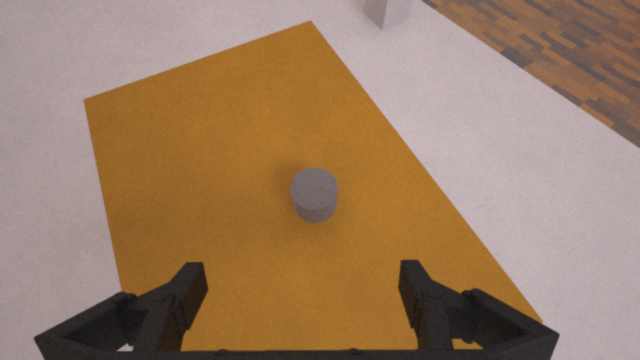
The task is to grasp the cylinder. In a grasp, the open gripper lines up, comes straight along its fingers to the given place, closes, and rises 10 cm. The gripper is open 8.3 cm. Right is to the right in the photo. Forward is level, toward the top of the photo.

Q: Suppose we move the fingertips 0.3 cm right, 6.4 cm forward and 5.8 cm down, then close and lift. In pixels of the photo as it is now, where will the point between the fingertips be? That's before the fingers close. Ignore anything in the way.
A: [315, 194]

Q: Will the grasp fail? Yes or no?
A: No
